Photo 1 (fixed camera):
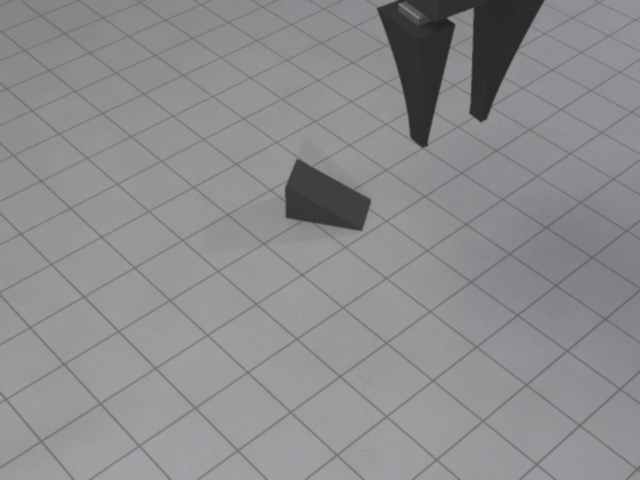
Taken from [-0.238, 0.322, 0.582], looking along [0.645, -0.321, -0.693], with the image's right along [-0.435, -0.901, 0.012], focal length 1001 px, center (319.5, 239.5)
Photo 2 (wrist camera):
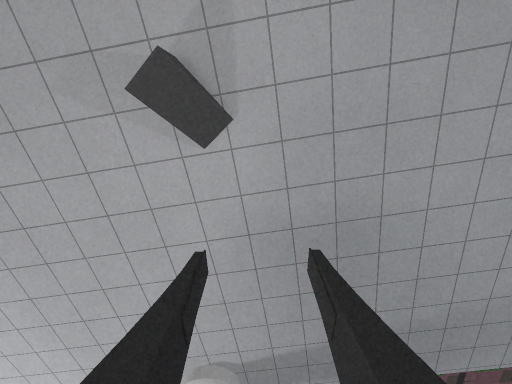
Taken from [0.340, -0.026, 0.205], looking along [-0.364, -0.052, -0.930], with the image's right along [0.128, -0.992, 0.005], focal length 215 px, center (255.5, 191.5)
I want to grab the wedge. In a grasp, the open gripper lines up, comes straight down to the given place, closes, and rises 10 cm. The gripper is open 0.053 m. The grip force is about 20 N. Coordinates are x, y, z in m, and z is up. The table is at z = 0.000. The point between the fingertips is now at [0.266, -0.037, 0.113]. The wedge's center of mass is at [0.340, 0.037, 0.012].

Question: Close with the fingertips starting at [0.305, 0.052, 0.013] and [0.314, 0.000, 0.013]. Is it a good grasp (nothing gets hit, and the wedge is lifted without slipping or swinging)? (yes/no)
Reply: no
